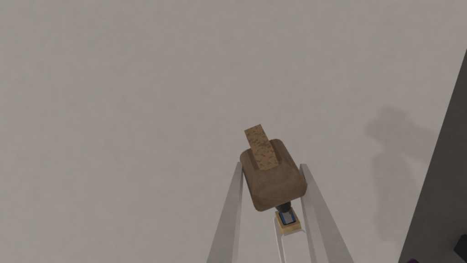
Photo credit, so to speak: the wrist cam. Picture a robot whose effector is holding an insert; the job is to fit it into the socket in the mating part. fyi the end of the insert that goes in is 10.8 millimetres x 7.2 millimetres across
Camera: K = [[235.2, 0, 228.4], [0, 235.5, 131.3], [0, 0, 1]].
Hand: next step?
Swing the insert's back end 4° right and 15° away from the camera, pivoting on its tip. Shift the insert 2.3 mm away from the camera. Then guide it straight in.
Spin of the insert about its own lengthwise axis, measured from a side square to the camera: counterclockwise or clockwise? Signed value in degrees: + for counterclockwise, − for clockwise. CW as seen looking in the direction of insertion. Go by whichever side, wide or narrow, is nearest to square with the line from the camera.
2
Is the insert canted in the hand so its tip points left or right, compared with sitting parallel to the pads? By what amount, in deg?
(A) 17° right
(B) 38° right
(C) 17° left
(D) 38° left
A
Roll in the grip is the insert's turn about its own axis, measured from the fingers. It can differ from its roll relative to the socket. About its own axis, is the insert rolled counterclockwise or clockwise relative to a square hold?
Counterclockwise
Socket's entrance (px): (287, 217)
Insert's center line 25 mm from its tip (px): (277, 190)
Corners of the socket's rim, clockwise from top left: (278, 212), (289, 209), (296, 221), (284, 225)
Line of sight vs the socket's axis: 46°
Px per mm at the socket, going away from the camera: 1.2
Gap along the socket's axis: 3.6 mm
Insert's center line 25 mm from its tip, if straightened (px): (278, 181)
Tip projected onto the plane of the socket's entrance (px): (288, 219)
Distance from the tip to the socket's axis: 2.3 mm
